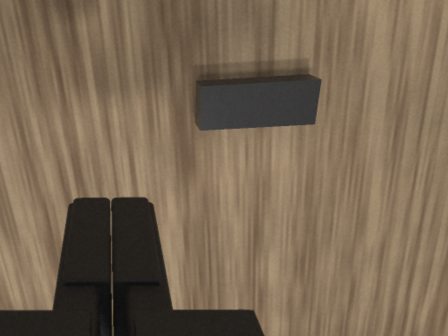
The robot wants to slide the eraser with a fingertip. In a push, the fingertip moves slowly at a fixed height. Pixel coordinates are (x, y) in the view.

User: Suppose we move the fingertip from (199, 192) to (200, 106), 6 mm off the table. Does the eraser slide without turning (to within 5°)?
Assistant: No
